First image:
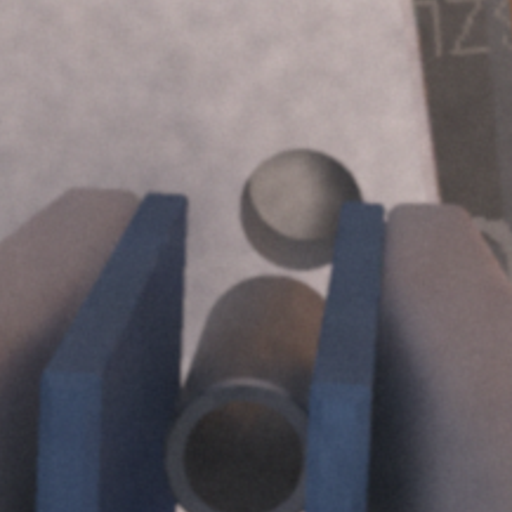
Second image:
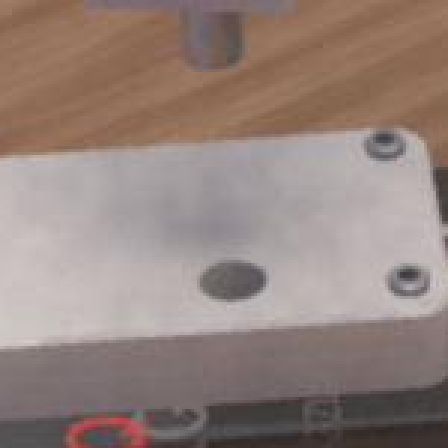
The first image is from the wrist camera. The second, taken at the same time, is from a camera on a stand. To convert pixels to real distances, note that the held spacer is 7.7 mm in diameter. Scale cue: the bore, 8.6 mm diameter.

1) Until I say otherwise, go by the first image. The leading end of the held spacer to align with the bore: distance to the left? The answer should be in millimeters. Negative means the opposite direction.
0.0

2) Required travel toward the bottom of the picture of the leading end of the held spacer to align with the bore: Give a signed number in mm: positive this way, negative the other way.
-0.6

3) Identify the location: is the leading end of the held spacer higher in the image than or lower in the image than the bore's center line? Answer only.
lower

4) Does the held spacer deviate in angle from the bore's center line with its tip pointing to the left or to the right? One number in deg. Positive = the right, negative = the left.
0

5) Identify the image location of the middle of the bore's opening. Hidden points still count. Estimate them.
(301, 210)

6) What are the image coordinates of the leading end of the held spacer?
(271, 342)

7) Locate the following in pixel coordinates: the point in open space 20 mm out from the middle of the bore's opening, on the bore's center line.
(285, 276)

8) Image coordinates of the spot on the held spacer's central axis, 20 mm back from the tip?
(245, 449)

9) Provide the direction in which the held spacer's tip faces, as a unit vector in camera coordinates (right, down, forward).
[-0.03, -0.12, 0.99]

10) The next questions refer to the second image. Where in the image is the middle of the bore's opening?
(232, 280)

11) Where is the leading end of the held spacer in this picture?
(213, 52)

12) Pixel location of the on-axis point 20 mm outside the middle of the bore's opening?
(224, 146)

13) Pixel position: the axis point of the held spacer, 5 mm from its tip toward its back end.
(210, 16)

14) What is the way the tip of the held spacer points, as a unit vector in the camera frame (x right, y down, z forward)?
[0.02, 0.76, 0.65]

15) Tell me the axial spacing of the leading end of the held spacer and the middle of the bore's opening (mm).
33.4 mm

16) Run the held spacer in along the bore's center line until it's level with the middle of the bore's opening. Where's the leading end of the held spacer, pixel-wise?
(227, 280)

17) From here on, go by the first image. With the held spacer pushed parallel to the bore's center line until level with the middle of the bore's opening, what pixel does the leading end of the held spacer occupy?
(301, 218)
